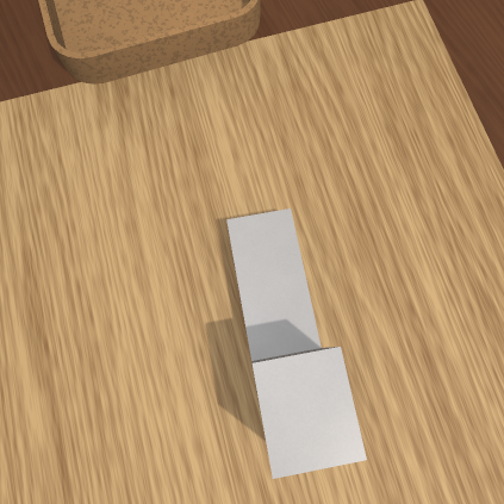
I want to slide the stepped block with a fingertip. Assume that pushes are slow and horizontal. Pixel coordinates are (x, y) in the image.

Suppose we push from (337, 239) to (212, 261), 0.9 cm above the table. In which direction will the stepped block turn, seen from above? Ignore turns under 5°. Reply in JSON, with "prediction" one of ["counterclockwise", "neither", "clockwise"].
{"prediction": "counterclockwise"}
